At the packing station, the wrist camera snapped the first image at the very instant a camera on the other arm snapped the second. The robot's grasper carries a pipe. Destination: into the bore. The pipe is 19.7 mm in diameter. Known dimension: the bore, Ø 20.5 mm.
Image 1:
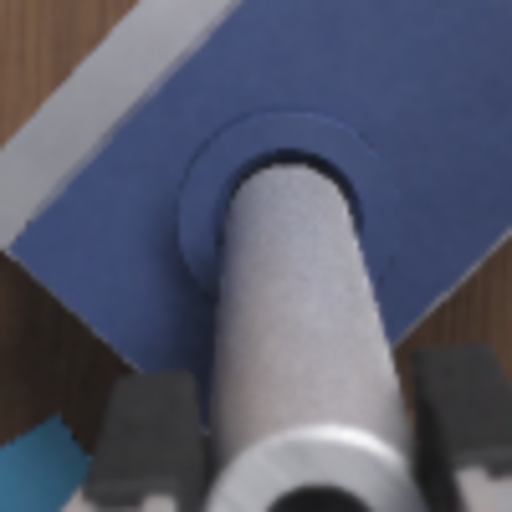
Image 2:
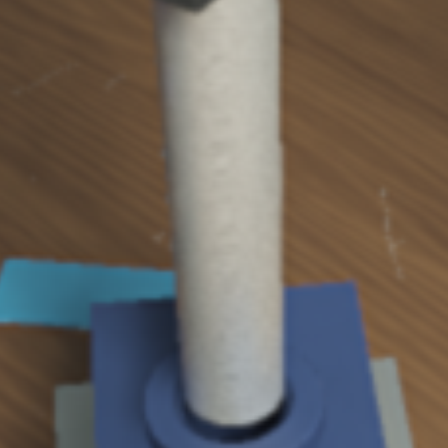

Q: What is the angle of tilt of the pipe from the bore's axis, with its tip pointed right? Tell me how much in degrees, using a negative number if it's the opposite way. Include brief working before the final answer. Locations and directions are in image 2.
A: Tip at (233, 386)
50 mm back along its center line: (224, 196)
If it were straight, that would be at (224, 196)
The difference has a component of 0.0 px right
At about 5.75 px/mm, that's 0.0 / 5.75 = 0.0 mm
Its tail end leans asin(0.0 / 50) = 0° that way
Final answer: 0
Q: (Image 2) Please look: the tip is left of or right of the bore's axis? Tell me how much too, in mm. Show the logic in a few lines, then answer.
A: Tip at (233, 386), bore at (233, 396)
Gap along the axis ≈ 3.3 mm
Pushed straight in, it lands at (234, 397)
Its miss has a component of 0.9 px right
Scale that way ≈ 5.02 px/mm
Offset = 0.9 / 5.02 = 0.2 mm
Final answer: Right, 0.2 mm
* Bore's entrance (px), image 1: (287, 223)
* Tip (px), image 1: (287, 226)
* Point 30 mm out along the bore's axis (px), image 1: (292, 269)
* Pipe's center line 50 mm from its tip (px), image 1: (296, 312)
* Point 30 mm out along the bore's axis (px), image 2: (227, 290)
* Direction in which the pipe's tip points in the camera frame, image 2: [0.05, 0.65, 0.76]
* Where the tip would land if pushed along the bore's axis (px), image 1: (287, 221)
